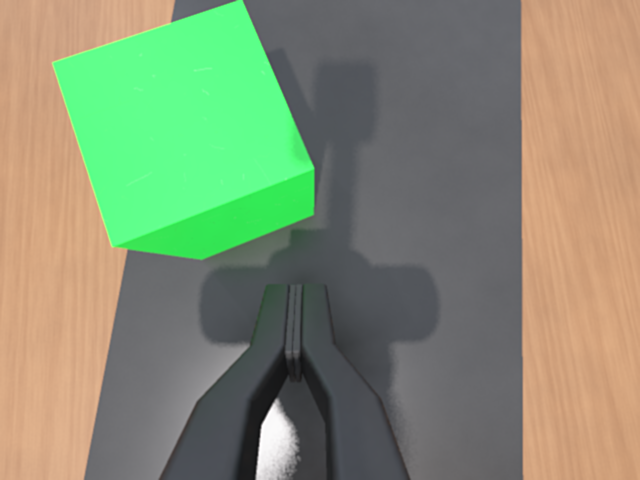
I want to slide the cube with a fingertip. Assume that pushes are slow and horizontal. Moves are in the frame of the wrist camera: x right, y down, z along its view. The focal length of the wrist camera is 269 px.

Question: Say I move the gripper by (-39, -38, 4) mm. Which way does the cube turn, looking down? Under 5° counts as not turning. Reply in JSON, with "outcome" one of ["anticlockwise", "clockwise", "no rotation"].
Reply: {"outcome": "clockwise"}

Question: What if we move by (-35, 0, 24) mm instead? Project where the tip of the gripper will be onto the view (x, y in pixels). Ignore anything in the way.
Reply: (228, 290)
